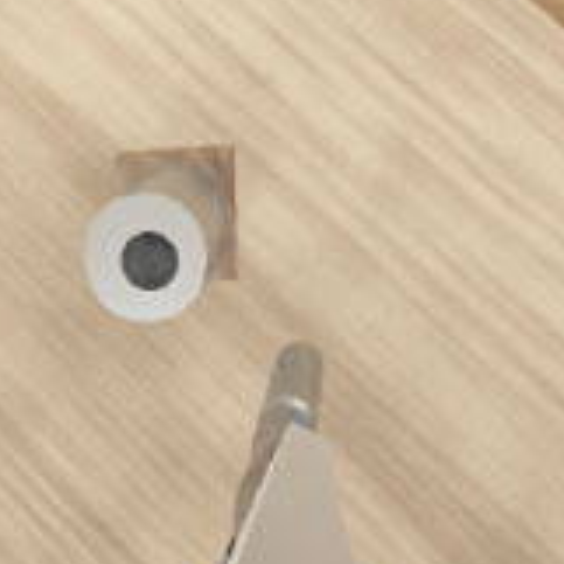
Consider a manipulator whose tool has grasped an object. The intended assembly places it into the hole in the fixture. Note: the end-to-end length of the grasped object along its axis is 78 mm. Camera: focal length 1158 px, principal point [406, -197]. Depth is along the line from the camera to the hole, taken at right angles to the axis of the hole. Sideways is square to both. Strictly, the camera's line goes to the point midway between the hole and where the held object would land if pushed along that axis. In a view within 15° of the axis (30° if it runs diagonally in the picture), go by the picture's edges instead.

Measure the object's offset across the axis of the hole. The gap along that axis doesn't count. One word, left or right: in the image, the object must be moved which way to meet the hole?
left
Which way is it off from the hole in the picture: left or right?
Right
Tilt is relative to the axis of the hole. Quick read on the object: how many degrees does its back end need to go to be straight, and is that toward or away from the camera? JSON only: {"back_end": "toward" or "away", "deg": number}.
{"back_end": "away", "deg": 12}
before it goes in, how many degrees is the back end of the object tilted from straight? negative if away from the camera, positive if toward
+12°
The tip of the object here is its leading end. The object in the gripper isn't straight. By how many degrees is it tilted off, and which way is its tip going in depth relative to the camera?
12°, tip away from the camera
